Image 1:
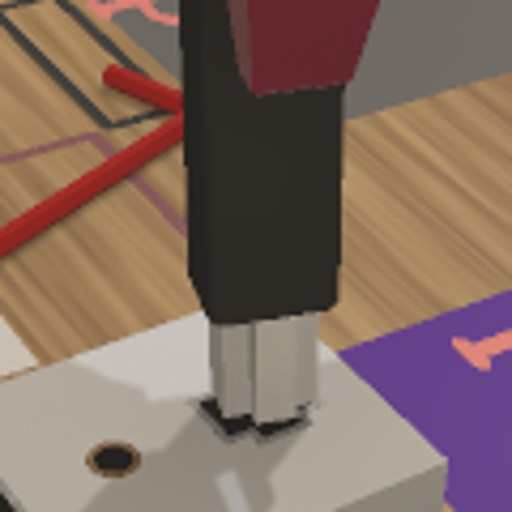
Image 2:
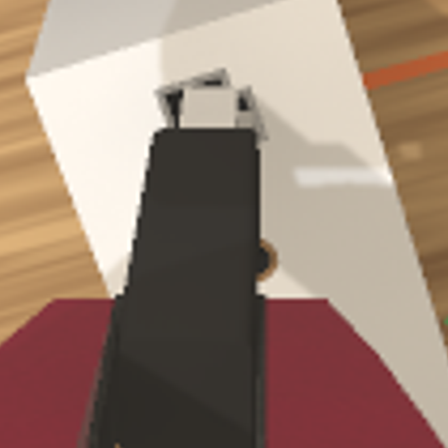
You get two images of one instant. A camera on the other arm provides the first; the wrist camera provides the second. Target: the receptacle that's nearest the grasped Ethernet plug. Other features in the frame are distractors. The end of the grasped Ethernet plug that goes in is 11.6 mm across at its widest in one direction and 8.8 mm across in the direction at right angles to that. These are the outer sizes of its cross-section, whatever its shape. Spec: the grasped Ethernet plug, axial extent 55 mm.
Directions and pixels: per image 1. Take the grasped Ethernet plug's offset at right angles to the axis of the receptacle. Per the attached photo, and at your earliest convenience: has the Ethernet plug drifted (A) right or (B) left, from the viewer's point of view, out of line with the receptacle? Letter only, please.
A

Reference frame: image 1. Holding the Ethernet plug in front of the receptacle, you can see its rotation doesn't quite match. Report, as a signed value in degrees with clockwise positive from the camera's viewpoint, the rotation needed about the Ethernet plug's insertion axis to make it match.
-17 degrees

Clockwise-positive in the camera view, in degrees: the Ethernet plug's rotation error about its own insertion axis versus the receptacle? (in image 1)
17°

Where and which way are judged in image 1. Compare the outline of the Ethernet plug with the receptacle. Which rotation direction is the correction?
Counterclockwise

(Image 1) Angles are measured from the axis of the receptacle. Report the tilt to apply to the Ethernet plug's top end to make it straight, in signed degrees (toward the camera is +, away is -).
+3°

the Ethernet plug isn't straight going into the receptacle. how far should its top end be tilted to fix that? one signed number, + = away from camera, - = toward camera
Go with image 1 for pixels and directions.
-3°

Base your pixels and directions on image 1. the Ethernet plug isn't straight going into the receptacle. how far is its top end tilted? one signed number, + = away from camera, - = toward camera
+3°

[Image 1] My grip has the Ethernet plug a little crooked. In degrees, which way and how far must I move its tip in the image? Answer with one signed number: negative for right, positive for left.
2°
